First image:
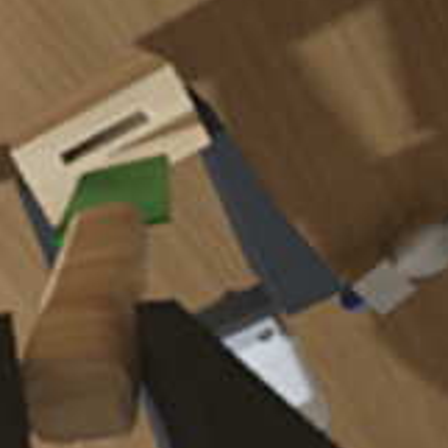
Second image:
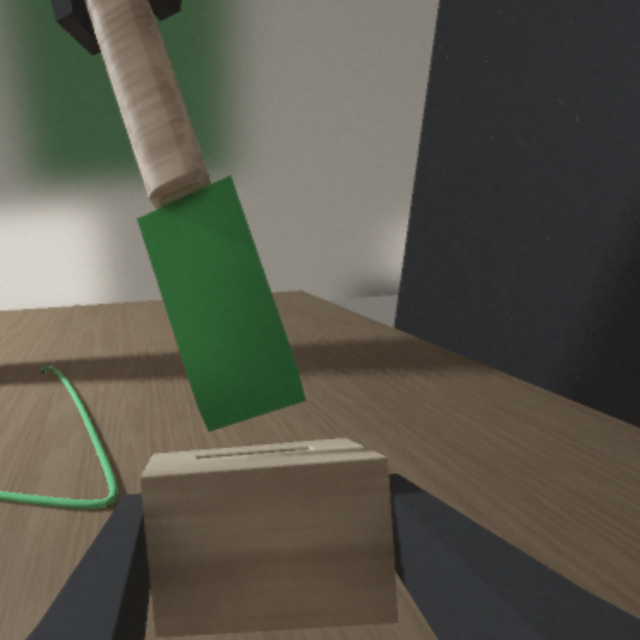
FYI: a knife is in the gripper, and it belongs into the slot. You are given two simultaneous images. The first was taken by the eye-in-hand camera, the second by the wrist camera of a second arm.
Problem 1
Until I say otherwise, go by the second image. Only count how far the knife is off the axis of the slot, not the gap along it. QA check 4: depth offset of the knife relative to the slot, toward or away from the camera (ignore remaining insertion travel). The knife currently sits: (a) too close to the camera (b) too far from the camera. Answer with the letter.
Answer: a
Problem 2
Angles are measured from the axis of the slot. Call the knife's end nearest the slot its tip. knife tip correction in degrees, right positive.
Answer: -13.6
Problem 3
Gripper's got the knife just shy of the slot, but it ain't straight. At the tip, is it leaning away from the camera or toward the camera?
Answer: Toward
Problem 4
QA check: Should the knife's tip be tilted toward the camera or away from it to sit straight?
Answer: The tip should be tilted 6.6° away from the camera.
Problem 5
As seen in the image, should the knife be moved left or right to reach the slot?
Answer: Left
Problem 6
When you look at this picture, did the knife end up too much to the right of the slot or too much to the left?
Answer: right
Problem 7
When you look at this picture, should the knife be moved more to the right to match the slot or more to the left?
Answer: left
